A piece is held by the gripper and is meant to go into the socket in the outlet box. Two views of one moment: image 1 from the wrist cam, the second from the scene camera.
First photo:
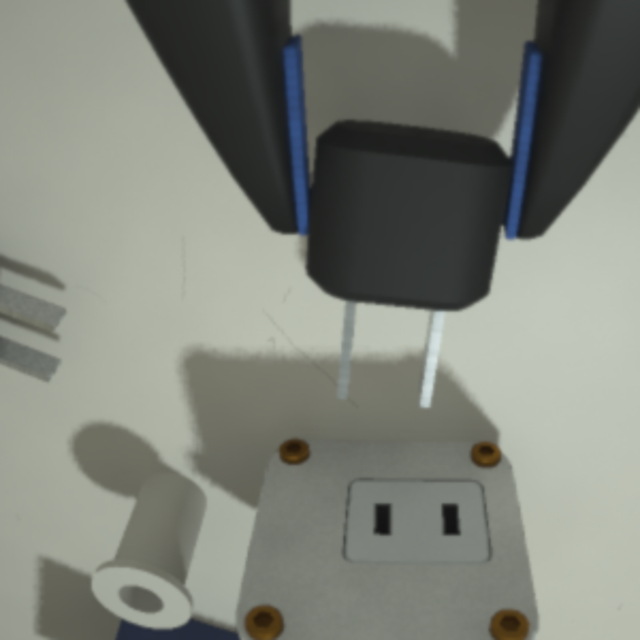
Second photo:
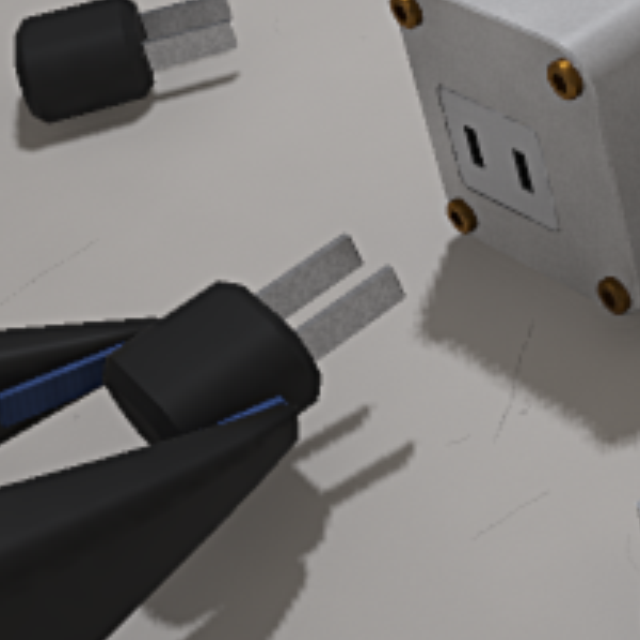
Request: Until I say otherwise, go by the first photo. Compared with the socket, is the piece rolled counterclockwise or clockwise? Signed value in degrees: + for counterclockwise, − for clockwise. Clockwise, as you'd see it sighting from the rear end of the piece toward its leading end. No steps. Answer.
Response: 0.0
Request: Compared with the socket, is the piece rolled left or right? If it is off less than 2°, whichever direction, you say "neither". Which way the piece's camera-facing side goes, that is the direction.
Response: neither
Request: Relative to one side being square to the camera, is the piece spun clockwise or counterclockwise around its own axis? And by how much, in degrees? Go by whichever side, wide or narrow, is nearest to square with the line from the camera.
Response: counterclockwise, 2.4°
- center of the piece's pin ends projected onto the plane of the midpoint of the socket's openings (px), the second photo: [521, 168]
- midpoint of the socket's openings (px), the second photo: [498, 159]
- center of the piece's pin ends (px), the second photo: [376, 263]
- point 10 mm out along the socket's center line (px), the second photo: [451, 189]
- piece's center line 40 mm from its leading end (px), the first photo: [416, 137]
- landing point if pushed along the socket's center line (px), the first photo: [383, 520]
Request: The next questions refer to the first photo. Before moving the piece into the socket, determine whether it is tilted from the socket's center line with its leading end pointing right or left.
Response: left
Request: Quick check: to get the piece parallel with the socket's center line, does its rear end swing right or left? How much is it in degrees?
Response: left, 5.7°
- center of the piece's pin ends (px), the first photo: [383, 394]
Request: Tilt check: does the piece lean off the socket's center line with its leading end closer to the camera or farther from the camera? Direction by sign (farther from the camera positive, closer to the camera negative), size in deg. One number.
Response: -7.1
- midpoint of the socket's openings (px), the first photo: [416, 519]
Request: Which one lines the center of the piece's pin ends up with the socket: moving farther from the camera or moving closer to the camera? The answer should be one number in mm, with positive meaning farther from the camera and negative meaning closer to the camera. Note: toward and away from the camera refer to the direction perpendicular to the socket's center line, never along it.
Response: 0
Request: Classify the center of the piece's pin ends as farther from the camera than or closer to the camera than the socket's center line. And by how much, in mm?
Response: 0 mm
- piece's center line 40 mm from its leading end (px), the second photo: [148, 424]
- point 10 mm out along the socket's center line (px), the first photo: [418, 481]
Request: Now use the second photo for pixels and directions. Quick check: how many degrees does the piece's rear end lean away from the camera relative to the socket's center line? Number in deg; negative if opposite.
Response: 8.9
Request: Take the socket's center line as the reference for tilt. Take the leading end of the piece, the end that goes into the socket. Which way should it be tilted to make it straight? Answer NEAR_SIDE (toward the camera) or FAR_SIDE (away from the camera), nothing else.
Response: FAR_SIDE
